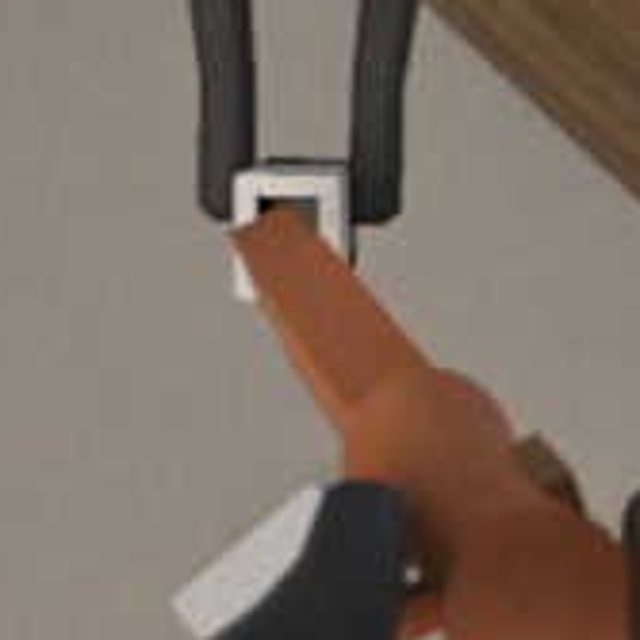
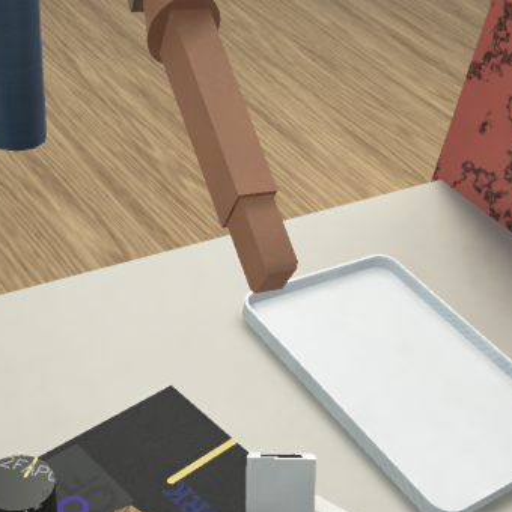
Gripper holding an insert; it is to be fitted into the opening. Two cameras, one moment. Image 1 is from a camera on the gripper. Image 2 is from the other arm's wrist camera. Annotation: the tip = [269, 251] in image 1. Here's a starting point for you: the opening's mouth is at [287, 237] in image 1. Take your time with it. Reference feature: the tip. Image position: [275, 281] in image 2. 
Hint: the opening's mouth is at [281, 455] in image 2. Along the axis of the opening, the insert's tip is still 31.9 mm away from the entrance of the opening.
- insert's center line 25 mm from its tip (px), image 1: [334, 338]
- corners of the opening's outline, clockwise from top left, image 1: [254, 194], [320, 195], [319, 280], [254, 279]
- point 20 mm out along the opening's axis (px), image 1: [266, 259]
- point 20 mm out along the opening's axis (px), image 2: [283, 348]
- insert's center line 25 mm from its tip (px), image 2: [231, 161]
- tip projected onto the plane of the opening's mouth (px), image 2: [271, 456]
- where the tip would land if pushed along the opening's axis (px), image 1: [302, 217]
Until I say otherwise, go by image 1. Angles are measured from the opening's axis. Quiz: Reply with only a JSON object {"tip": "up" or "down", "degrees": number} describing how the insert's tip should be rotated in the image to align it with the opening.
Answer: {"tip": "down", "degrees": 12}
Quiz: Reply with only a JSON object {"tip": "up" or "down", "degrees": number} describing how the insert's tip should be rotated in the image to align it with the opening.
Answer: {"tip": "down", "degrees": 12}
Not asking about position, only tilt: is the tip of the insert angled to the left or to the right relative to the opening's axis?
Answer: left
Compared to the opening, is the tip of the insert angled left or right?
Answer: Left.
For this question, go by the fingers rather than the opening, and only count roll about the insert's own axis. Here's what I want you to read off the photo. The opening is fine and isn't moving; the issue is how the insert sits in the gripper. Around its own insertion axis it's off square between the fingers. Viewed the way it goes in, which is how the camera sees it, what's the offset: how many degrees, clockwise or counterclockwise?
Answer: 20 degrees counterclockwise
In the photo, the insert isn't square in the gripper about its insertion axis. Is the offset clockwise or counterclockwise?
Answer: Counterclockwise
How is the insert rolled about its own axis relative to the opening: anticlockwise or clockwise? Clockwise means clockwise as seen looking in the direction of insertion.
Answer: anticlockwise
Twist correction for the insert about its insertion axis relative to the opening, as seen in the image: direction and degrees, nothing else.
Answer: clockwise 22°
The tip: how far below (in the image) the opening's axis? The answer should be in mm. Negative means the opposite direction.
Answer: -2.4
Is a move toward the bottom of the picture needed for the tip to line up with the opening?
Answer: yes
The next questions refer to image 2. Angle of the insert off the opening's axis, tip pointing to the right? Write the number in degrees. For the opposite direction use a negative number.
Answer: +21
